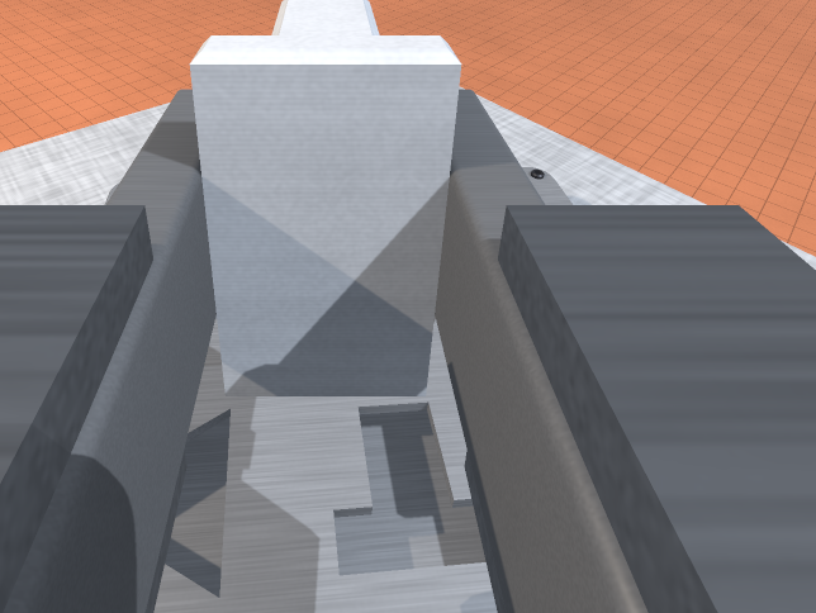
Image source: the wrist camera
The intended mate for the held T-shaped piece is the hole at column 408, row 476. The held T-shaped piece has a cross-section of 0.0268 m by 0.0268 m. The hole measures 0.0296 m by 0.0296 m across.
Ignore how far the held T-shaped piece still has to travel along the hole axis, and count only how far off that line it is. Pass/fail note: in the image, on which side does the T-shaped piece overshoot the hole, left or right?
Left
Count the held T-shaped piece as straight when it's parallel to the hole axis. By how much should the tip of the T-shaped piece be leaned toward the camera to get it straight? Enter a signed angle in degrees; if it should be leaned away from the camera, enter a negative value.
-5°
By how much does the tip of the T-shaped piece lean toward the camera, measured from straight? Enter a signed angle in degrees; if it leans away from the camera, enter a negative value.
5°
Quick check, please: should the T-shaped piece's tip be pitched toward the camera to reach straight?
No
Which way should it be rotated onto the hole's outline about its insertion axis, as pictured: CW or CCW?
CCW
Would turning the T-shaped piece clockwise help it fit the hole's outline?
No.
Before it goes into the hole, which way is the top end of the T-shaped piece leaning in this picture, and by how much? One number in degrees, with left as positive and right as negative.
2°
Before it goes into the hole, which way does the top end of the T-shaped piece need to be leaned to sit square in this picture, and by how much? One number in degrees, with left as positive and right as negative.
-2°
